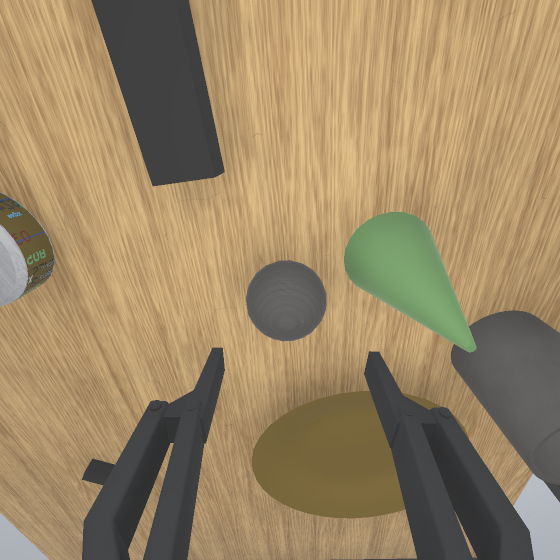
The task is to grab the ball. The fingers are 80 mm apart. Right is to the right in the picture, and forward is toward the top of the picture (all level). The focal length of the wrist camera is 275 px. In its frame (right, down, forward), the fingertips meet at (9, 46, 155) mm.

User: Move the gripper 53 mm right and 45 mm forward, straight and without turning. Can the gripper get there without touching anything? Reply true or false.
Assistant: false
